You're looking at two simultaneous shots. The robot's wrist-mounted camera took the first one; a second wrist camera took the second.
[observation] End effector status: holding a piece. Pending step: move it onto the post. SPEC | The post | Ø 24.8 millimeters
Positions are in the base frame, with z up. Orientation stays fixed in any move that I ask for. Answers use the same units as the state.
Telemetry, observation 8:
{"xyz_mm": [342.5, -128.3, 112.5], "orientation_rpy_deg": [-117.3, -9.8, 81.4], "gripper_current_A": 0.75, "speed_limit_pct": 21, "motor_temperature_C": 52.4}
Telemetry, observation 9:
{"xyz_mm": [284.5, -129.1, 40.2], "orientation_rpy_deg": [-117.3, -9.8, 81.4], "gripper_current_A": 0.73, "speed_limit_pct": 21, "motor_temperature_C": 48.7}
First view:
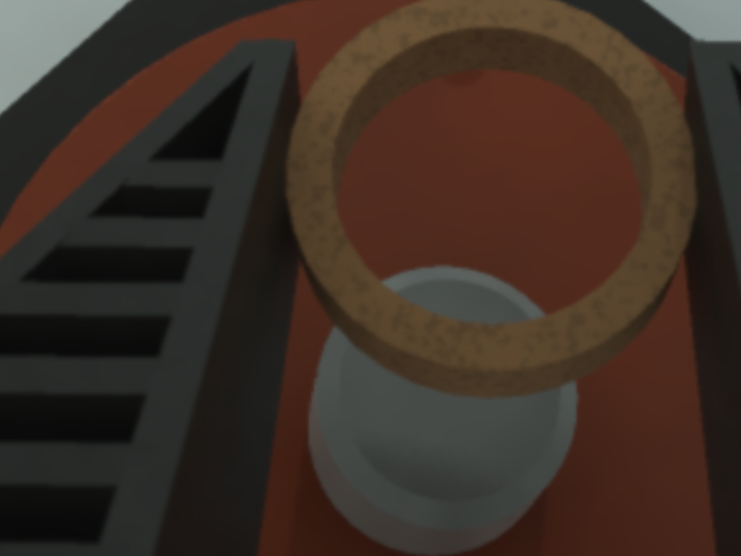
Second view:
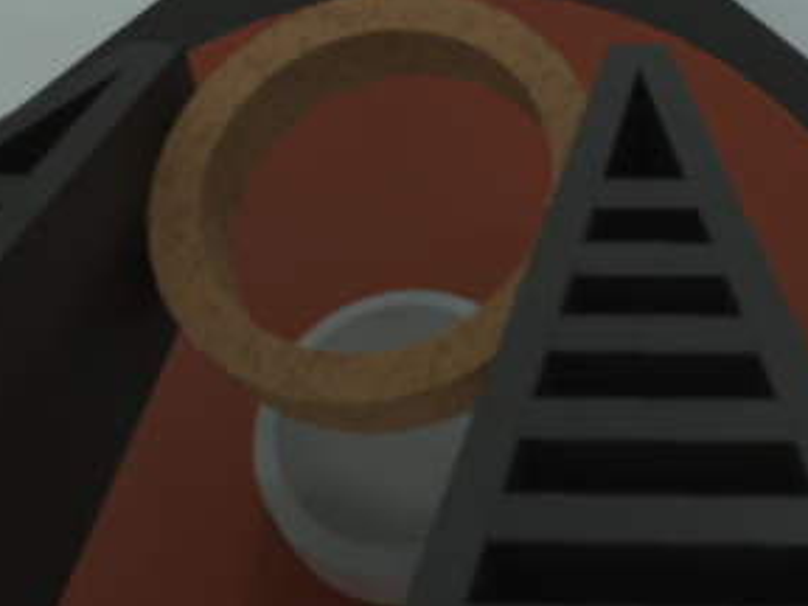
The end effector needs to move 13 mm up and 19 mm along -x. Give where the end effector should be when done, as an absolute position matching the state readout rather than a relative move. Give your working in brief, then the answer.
Now at [284.5, -129.1, 40.2]
Move by [-19.0, 0.0, 13.0]
x: 284.5 - 19.0 = 265.5
y: -129.1 + 0.0 = -129.1
z: 40.2 + 13.0 = 53.2
Answer: [265.5, -129.1, 53.2]
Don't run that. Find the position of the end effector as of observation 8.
[342.5, -128.3, 112.5]
